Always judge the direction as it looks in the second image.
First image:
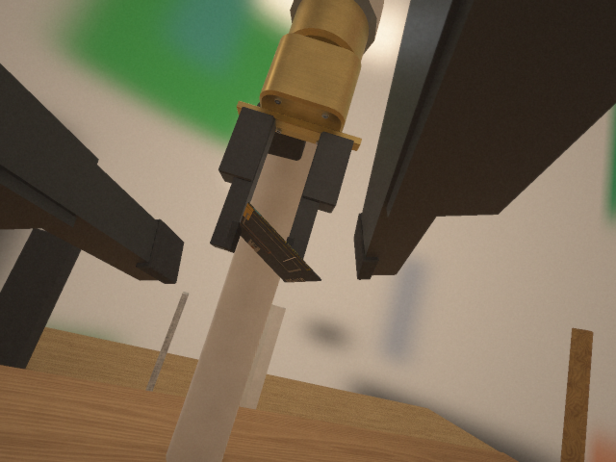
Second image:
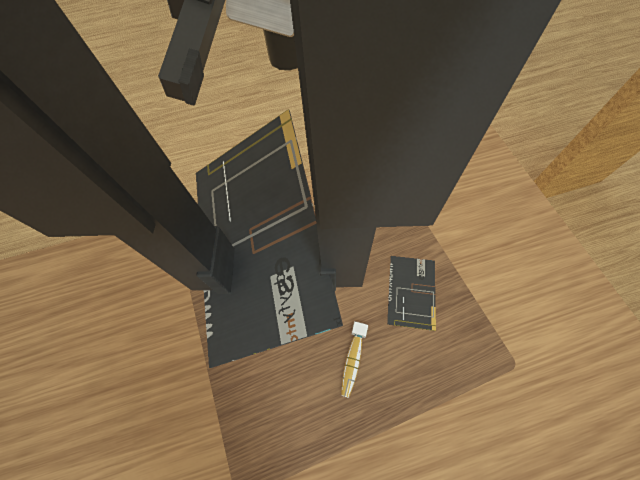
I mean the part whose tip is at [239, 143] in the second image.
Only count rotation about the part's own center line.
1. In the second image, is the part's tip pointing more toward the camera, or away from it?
Away

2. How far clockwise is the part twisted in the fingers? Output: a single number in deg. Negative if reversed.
-28

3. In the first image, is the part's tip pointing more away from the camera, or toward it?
Toward

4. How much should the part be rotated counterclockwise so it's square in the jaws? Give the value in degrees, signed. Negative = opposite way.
-28
